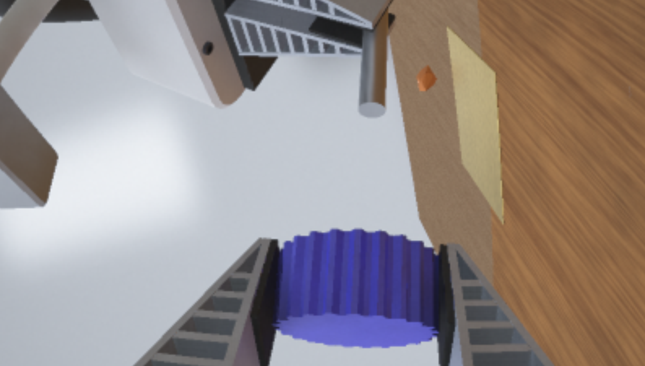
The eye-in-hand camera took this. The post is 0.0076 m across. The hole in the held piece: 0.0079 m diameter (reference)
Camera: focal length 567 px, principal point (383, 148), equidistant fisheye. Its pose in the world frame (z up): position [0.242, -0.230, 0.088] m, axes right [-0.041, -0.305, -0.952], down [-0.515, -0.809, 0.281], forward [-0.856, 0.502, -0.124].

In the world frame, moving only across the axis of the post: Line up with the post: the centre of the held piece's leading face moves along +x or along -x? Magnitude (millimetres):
-x, 9.9 mm

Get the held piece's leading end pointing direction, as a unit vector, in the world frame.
[0.01, 0.94, -0.33]

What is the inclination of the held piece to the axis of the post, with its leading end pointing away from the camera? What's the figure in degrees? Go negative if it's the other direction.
-1

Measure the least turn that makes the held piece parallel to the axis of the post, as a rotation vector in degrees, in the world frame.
[0, 0, 0]

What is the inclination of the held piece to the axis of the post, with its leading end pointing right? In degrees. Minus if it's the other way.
0

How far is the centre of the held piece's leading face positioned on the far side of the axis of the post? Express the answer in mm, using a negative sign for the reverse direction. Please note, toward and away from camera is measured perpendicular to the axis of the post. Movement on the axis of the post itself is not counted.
-9.8

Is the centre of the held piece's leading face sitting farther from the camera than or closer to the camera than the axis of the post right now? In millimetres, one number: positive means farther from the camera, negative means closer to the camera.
-9.8

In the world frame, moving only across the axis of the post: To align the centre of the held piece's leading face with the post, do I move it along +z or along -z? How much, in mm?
-z, 0.5 mm

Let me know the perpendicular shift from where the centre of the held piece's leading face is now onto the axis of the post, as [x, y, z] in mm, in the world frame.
[-9.9, -0.2, -0.5]
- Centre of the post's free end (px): (371, 110)
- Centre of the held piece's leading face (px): (359, 258)
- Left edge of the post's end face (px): (357, 109)
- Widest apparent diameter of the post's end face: 28 px
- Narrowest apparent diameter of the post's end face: 16 px
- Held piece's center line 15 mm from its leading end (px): (356, 325)
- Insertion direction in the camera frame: [0.03, -0.86, 0.51]
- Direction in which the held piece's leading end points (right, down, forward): [0.03, -0.86, 0.51]
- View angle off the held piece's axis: 71°
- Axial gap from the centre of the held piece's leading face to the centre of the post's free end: 46.0 mm
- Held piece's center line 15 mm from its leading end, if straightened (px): (356, 325)
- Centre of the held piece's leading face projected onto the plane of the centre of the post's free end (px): (367, 88)
